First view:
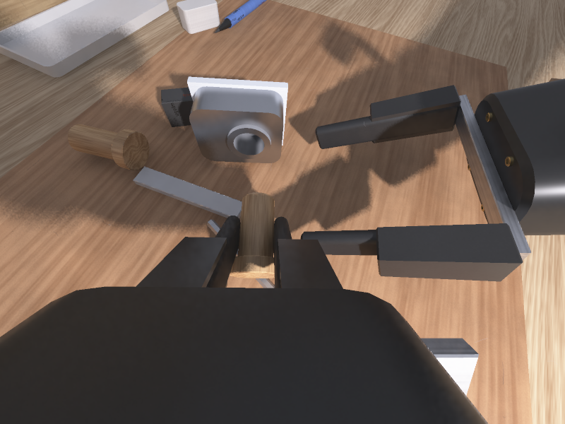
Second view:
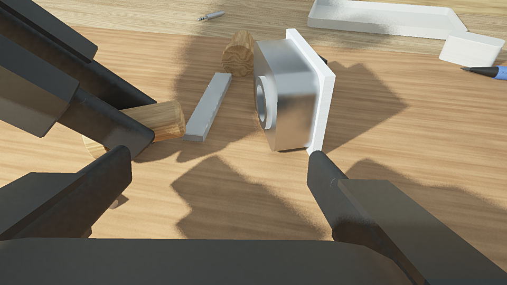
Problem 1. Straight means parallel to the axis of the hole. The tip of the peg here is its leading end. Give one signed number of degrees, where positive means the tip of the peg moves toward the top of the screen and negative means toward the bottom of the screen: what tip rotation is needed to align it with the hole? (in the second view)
-4
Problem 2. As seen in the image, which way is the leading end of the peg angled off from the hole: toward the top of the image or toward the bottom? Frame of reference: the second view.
top
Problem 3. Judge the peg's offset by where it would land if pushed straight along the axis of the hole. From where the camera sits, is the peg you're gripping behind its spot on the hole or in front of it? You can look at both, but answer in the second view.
In front
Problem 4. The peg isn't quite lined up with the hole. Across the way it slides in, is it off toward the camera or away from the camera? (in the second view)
toward
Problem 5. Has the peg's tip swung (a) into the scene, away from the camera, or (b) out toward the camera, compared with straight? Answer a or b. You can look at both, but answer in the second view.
b
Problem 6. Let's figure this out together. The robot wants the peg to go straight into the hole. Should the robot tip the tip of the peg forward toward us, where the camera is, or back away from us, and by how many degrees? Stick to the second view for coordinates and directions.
Back away from us, 3 degrees.
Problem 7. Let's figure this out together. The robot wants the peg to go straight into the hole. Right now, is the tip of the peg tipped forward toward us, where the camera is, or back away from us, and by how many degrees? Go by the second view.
Forward toward us, 3 degrees.
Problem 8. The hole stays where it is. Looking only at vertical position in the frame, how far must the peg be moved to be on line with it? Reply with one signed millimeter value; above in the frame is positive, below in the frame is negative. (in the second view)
+4 mm
